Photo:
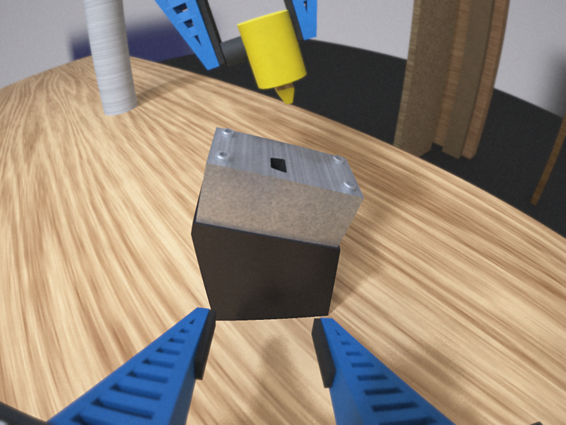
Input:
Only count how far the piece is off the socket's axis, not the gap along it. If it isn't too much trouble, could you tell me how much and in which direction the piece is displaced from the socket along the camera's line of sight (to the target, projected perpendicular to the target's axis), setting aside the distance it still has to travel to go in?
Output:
4.6 mm away from the camera
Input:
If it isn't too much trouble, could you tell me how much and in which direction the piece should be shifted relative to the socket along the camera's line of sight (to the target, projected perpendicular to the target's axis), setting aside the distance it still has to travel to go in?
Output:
4.6 mm toward the camera
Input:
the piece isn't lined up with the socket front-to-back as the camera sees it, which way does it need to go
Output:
forward, toward the camera
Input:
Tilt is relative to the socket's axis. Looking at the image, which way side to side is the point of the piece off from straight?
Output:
Right
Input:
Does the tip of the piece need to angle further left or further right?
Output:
Further left
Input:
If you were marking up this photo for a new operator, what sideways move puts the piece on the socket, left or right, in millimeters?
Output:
Right, 3.7 mm
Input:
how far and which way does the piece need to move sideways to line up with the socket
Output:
3.7 mm right
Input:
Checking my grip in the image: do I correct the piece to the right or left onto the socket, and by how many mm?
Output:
Right, 3.7 mm
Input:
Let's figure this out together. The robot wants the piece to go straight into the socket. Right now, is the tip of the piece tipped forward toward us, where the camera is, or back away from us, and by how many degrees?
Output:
Back away from us, 6 degrees.
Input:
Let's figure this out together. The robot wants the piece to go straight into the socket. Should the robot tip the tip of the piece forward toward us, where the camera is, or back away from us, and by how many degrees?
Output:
Forward toward us, 6 degrees.
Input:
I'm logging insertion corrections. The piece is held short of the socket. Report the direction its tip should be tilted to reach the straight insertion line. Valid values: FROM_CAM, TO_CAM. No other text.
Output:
TO_CAM
